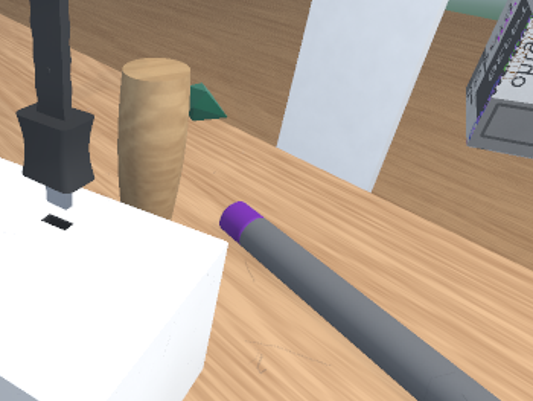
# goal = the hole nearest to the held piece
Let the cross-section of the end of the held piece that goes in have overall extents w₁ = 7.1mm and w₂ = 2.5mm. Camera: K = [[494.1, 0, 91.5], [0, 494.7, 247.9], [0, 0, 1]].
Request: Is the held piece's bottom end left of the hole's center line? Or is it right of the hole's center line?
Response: Right

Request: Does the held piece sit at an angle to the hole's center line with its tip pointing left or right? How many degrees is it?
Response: Left, 1 deg

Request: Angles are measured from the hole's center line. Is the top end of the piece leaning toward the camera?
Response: No

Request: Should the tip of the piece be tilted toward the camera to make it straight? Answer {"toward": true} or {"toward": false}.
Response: {"toward": false}

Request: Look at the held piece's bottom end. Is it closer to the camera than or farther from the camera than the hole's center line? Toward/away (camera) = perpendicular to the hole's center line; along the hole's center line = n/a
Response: Farther
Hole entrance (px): (57, 222)
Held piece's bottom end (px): (59, 203)
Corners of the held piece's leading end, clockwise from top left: (46, 201), (53, 197), (72, 206), (66, 210)
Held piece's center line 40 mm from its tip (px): (51, 49)
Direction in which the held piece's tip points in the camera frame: [0.01, 0.80, 0.61]
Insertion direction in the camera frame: [0.02, 0.77, 0.63]
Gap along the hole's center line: 5 mm
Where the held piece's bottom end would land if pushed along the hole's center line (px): (60, 218)
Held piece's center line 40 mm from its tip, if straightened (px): (48, 51)
